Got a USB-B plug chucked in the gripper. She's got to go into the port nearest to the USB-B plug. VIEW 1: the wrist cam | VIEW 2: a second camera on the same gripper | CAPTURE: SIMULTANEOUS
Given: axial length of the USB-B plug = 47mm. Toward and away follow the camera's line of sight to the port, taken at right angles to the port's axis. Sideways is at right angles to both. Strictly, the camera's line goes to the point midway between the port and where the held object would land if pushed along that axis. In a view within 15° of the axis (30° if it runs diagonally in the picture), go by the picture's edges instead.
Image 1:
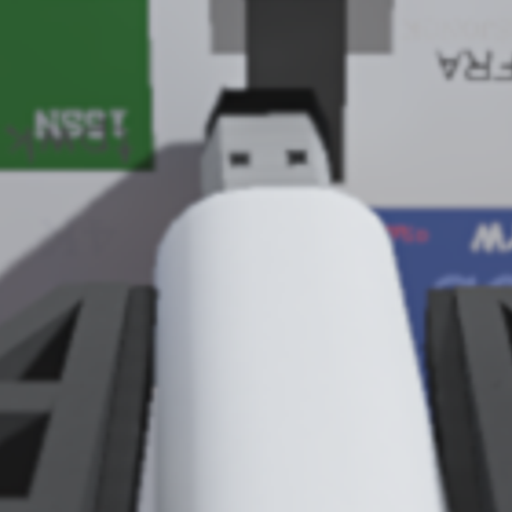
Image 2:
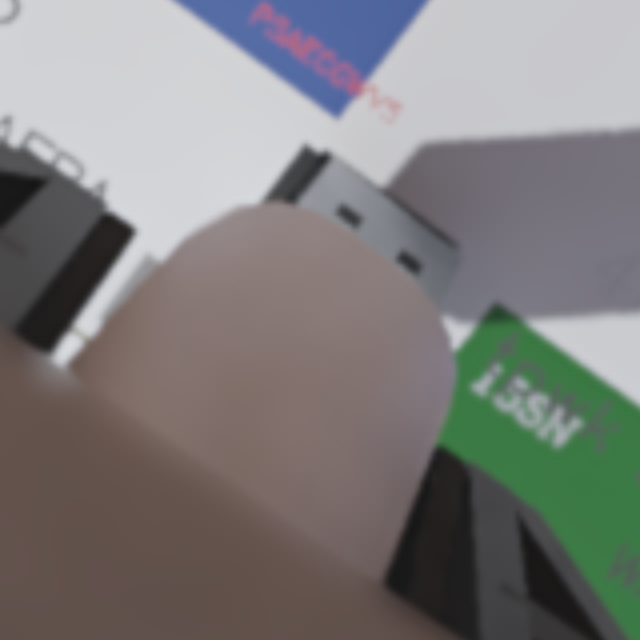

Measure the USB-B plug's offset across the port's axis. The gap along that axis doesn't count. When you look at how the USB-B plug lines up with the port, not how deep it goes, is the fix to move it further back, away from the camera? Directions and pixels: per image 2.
Yes
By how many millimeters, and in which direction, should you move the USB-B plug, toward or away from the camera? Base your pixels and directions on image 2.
0.6 mm away from the camera
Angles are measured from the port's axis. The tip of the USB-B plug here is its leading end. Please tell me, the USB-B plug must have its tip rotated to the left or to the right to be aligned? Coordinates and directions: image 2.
To the left.
